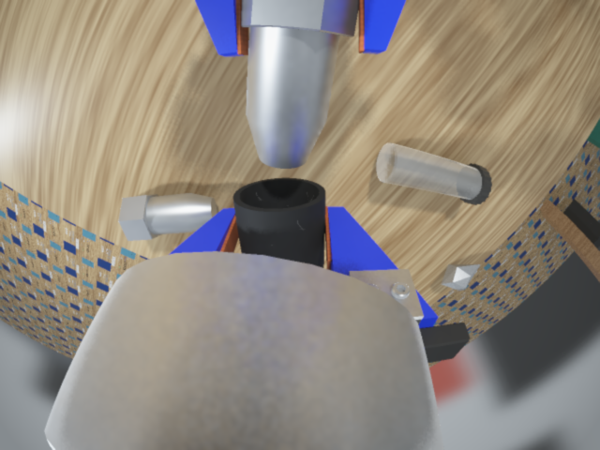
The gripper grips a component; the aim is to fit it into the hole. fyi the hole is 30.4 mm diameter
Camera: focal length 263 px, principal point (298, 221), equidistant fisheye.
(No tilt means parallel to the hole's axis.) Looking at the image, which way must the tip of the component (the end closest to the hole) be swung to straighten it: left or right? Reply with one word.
right
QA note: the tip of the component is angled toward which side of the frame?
Left
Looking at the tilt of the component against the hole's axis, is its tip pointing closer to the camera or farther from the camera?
farther
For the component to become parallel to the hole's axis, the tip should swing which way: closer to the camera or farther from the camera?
closer
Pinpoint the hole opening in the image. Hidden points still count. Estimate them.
(279, 192)
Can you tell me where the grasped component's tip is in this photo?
(282, 156)
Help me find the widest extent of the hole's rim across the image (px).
80 px
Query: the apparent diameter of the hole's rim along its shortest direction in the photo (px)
29 px
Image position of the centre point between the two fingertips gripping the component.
(300, 51)
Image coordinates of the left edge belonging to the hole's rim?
(239, 194)
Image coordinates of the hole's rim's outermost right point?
(318, 190)
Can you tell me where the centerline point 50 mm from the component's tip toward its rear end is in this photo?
(296, 16)
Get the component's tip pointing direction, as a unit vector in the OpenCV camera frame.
[-0.10, 0.75, 0.65]
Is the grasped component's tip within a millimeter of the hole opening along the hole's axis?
no
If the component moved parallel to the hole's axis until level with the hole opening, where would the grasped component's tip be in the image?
(284, 190)
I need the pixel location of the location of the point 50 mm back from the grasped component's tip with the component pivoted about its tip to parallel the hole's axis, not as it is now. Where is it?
(277, 21)
